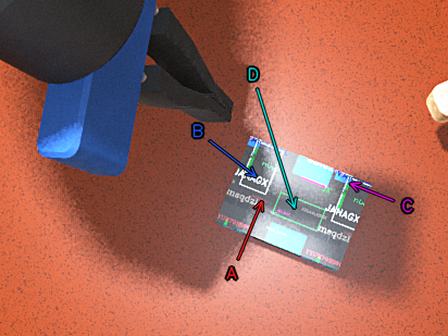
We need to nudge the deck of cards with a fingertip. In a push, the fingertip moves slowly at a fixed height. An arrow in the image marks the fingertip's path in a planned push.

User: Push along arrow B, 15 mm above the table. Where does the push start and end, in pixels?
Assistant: From (209, 140) to (255, 176)

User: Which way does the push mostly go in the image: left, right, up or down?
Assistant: right

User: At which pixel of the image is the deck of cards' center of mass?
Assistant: (293, 204)

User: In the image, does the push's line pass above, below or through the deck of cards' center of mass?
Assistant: Through it

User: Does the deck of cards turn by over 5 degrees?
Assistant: No.
